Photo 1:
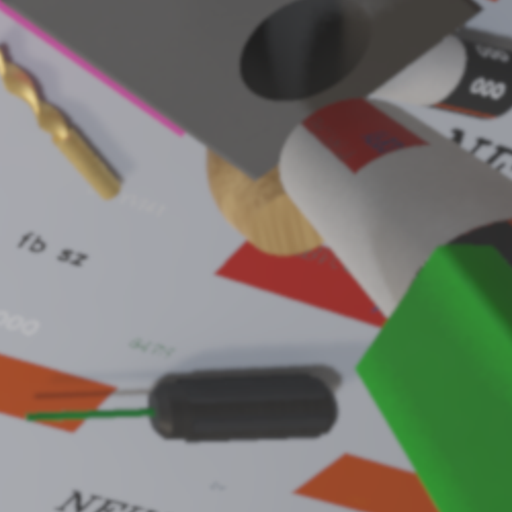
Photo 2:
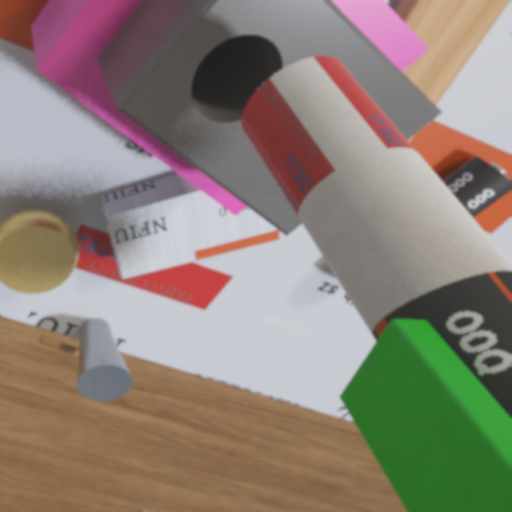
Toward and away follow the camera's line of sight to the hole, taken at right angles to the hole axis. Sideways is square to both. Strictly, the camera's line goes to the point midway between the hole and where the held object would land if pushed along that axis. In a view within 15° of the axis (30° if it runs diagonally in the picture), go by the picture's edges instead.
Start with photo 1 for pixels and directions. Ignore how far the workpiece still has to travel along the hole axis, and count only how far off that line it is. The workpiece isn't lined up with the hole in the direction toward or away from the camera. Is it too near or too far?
Too far

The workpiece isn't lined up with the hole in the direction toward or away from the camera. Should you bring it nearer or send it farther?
Nearer

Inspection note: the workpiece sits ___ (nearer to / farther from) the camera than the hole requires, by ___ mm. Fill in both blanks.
Farther from, 2.0 mm

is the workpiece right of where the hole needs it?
no

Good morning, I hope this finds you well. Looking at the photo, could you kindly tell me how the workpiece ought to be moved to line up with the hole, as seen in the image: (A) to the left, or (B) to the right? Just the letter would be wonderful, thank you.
B

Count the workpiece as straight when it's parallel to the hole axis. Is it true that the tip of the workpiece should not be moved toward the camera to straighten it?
No

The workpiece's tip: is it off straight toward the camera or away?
Away, by 21°.
